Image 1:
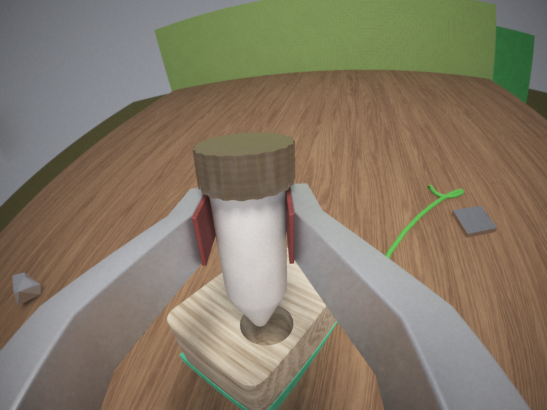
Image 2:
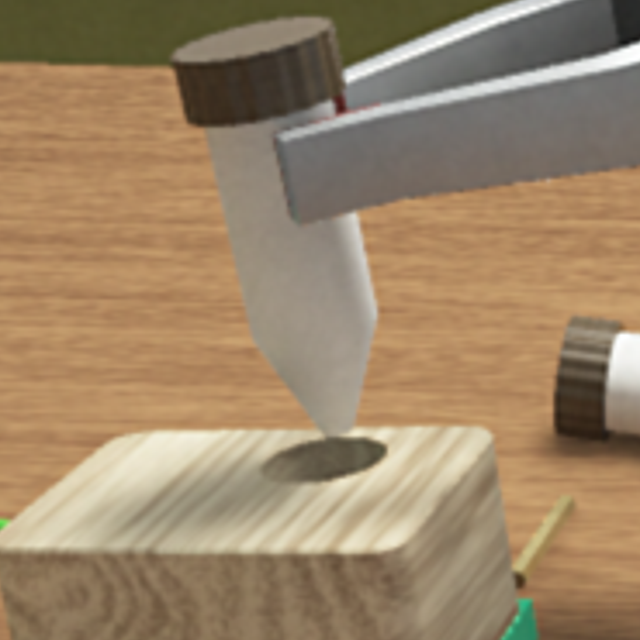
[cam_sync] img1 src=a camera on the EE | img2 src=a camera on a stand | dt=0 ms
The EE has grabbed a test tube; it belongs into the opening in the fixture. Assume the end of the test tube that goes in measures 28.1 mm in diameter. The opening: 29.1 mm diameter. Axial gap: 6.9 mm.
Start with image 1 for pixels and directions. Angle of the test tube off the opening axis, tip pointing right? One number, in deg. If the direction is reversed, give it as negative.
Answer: 0.2
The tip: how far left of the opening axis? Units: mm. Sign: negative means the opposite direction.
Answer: 3.2
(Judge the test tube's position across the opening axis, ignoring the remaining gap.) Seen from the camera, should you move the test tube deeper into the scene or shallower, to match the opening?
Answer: Deeper
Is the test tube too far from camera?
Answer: No
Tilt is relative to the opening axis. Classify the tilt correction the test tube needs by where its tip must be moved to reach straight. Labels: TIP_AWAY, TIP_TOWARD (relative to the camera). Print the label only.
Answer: TIP_AWAY
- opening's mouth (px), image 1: (266, 323)
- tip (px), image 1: (260, 321)
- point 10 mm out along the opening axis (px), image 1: (265, 312)
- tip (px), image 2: (337, 430)
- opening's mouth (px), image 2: (323, 459)
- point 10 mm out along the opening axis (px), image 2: (316, 418)
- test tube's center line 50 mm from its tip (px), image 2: (291, 219)
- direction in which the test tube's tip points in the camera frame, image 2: [0.21, 0.93, 0.30]
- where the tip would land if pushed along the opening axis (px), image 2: (342, 459)
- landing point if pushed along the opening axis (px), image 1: (261, 328)
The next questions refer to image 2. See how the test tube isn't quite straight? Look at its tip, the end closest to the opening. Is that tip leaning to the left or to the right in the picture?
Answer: Right
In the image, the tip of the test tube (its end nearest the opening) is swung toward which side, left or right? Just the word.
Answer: right
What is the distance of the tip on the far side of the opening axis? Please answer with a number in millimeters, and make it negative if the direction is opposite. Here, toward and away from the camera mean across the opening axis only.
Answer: -2.0
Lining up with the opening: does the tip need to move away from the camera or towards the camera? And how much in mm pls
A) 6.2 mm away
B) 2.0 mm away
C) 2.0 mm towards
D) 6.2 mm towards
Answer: B
